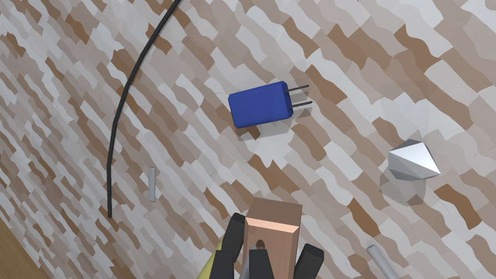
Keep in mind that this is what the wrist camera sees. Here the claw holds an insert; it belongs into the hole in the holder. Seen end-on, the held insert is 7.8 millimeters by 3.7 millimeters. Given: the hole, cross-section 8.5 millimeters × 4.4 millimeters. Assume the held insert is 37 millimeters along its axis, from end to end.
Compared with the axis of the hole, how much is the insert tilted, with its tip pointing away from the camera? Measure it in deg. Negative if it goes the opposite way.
10
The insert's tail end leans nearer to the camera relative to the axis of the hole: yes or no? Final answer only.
yes
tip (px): (253, 253)
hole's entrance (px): (260, 247)
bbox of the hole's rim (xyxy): [255, 239, 264, 255]
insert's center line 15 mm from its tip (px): (247, 269)
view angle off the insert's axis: 27°
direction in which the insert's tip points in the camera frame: [0.17, -0.12, 0.98]
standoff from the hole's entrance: 6 mm
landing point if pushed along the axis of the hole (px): (256, 245)
